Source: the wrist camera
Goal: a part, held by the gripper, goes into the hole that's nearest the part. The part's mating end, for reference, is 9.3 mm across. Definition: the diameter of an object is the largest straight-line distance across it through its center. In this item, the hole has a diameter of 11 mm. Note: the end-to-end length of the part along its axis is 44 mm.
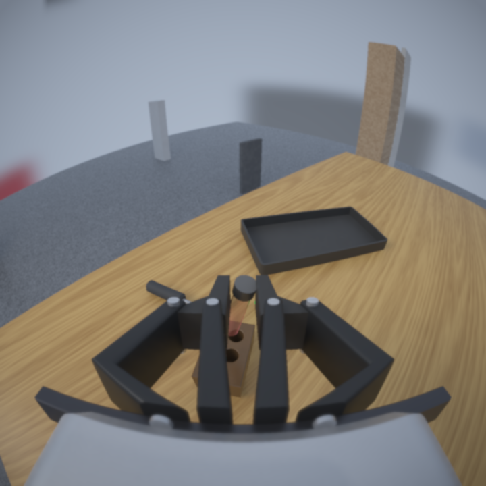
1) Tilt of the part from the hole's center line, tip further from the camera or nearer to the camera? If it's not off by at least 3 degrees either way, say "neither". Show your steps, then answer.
Tip at (230, 330)
30 mm back along its center line: (240, 301)
If it were straight, that would be at (227, 298)
The difference has a component of 3.0 px nearer to the camera
At about 1.5 px/mm, that's 3.0 / 1.5 = 2.0 mm
Its back end leans asin(2.0 / 30) = 4° that way, so its tip points further from the camera
Final answer: Further
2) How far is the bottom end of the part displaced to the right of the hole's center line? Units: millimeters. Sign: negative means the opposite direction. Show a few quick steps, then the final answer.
Tip at (230, 330), hole at (230, 355)
Gap along the axis ≈ 28.2 mm
Pushed straight in, it lands at (231, 351)
Its miss has a component of 1.5 px to the right
Scale that way ≈ 1.45 px/mm
Offset = 1.5 / 1.45 = 1.0 mm
Final answer: 1.0
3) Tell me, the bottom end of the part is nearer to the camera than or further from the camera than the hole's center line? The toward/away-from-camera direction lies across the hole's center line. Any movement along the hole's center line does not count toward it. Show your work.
Tip at (230, 330), hole at (230, 355)
Gap along the axis ≈ 28.2 mm
Pushed straight in, it lands at (231, 351)
Its miss has a component of 3.9 px further from the camera
Scale that way ≈ 1.25 px/mm
Offset = 3.9 / 1.25 = 3.1 mm
Final answer: Further
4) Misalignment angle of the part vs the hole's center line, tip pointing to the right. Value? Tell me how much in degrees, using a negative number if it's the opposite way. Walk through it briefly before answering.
Tip at (230, 330)
30 mm back along its center line: (240, 301)
If it were straight, that would be at (227, 298)
The difference has a component of 11.8 px to the right
At about 1.96 px/mm, that's 11.8 / 1.96 = 6.0 mm
Its back end leans asin(6.0 / 30) = 12° that way, so its tip points to the left
Final answer: -12
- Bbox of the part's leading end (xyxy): [223, 324, 237, 336]
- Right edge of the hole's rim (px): (238, 354)
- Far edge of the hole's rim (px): (230, 348)
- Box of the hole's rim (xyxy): [222, 348, 238, 362]
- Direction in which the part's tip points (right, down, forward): [-0.21, 0.75, 0.63]
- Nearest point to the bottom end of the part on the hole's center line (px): (228, 334)
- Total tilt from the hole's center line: 12 degrees
